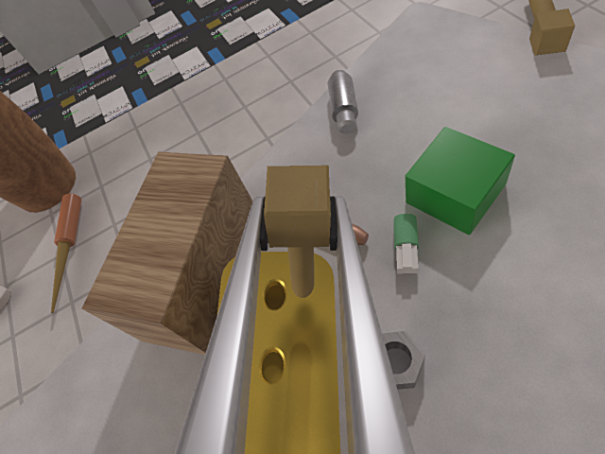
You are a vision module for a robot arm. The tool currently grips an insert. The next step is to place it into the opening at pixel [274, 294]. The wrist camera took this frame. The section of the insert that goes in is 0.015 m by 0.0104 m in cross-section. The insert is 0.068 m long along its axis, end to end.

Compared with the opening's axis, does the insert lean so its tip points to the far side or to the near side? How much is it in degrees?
Near side, 4 deg
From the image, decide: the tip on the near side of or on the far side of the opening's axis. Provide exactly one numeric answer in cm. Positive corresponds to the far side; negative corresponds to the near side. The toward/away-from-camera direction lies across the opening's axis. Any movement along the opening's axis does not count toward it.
-0.5
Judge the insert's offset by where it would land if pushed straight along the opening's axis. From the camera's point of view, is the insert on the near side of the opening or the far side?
The near side.
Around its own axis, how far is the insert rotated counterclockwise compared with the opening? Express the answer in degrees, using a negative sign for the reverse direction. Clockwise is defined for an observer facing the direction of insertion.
0
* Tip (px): x=302, y=282
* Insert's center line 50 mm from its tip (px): x=299, y=218
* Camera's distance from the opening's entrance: 22.2 cm
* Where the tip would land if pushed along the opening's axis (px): x=303, y=301
